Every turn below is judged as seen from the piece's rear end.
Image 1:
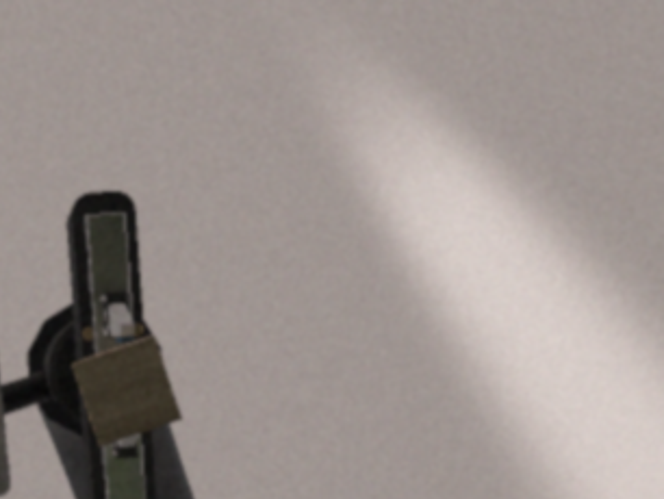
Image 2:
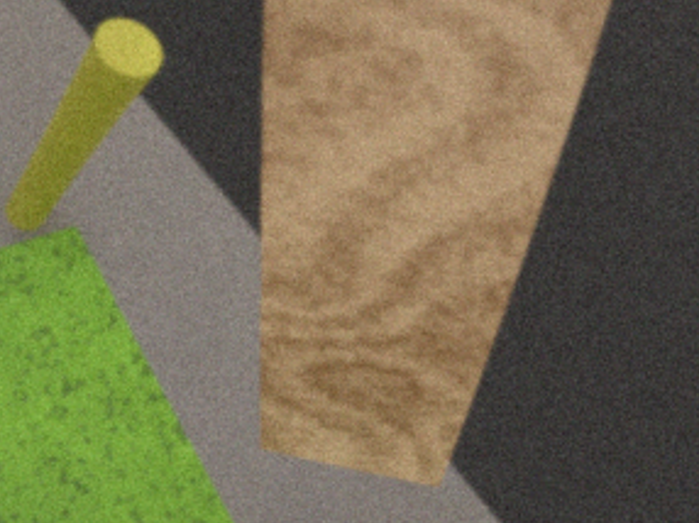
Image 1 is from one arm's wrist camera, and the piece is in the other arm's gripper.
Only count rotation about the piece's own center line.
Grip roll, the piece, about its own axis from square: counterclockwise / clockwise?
clockwise

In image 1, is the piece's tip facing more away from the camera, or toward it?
toward

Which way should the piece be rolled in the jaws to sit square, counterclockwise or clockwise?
counterclockwise
